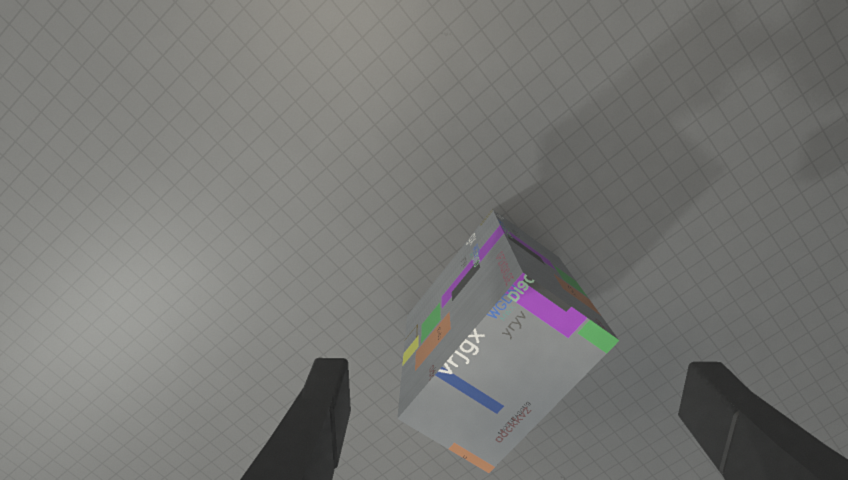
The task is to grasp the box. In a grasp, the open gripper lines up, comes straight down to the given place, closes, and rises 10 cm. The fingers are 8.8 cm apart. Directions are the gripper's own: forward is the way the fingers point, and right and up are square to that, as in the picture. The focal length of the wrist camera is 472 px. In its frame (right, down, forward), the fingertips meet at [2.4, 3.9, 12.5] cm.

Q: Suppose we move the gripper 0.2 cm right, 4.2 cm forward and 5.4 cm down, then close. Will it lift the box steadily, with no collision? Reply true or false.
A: false
